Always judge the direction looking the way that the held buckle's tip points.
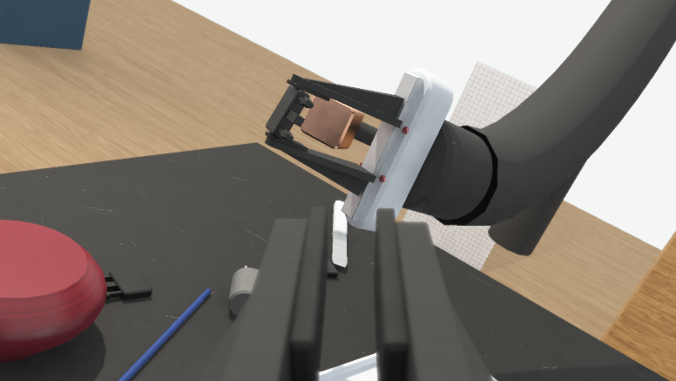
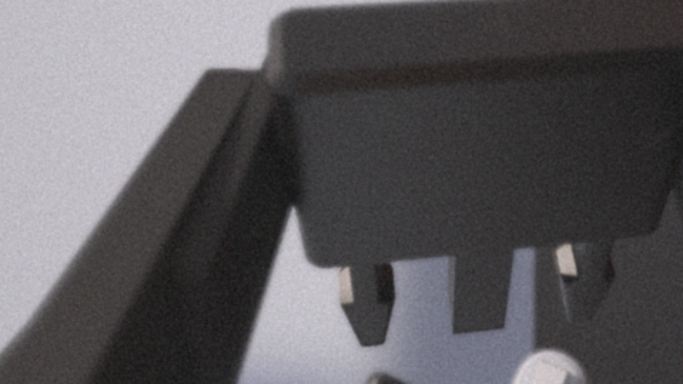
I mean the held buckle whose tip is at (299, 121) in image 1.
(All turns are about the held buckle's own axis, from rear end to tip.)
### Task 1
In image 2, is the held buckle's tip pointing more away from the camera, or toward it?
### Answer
away
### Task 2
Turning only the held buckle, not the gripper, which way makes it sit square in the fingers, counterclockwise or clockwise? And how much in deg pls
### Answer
9° clockwise
